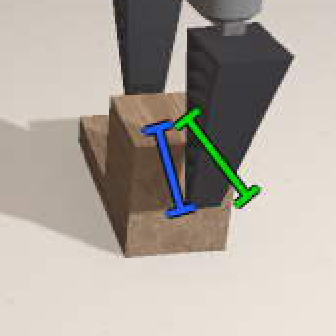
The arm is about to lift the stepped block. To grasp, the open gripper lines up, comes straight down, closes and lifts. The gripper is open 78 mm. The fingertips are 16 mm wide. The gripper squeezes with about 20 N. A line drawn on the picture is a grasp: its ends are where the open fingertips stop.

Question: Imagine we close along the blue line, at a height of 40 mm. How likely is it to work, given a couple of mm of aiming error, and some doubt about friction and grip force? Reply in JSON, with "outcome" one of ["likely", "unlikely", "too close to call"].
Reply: {"outcome": "likely"}
